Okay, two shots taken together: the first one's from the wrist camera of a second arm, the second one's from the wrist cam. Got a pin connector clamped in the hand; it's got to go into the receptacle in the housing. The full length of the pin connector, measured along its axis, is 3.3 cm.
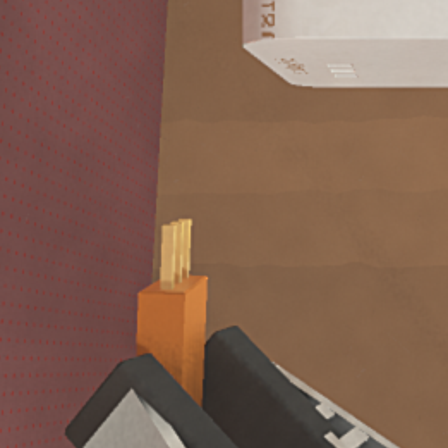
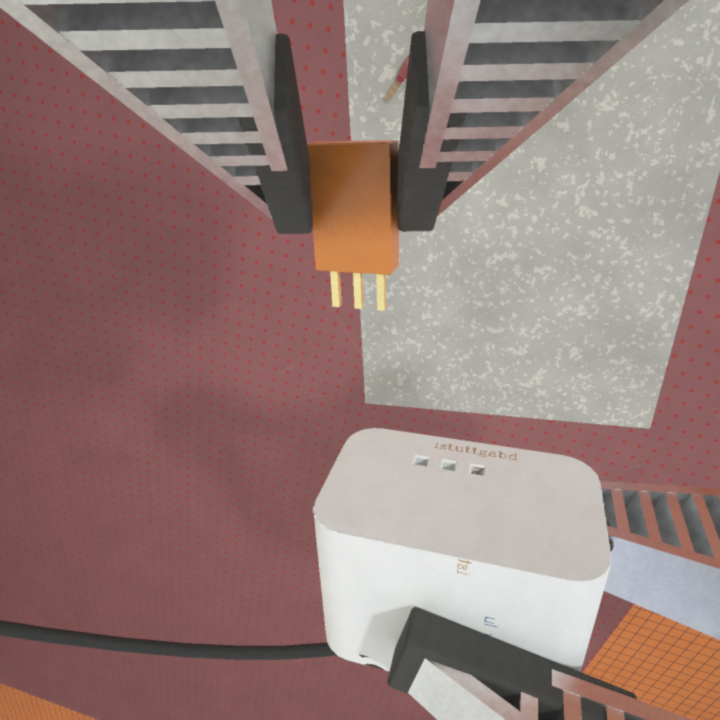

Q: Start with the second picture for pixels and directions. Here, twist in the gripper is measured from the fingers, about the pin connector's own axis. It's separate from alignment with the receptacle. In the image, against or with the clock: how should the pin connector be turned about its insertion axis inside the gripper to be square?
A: against the clock
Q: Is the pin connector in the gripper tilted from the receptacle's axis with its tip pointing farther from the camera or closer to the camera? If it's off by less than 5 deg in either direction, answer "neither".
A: neither
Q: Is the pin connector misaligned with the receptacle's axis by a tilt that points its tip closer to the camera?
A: yes
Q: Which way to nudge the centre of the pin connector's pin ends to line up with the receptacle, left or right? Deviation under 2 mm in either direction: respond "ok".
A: right
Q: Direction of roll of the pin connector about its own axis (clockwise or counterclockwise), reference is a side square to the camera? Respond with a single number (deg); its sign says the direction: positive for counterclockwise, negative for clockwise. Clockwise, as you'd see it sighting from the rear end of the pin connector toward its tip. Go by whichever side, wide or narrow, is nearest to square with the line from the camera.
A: -20
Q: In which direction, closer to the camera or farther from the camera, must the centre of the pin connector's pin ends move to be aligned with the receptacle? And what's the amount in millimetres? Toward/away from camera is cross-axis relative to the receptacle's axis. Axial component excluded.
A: closer, 29.2 mm
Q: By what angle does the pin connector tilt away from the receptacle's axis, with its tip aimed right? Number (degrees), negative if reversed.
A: 1
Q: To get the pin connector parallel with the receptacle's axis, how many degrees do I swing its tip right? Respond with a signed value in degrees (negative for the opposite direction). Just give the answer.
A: -1
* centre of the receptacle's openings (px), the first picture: (343, 71)
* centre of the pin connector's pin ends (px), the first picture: (177, 222)
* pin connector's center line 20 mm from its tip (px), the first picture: (172, 365)
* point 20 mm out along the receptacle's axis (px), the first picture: (343, 247)
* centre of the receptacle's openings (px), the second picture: (448, 464)
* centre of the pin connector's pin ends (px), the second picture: (359, 307)
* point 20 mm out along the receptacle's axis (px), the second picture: (454, 369)
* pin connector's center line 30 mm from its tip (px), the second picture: (352, 158)
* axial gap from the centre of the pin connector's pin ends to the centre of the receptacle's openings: 18.5 mm
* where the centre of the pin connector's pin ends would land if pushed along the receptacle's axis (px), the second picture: (361, 380)
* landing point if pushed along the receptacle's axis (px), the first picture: (177, 89)
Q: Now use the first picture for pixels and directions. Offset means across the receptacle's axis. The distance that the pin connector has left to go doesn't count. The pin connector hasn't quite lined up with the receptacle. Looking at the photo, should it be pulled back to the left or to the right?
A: It should be pulled back to the right.
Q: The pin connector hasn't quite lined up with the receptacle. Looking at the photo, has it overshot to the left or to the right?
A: It has overshot to the left.
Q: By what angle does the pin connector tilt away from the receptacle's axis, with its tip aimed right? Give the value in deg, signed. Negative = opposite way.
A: 2
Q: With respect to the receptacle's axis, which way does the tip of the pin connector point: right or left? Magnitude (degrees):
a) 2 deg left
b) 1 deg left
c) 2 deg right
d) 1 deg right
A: c
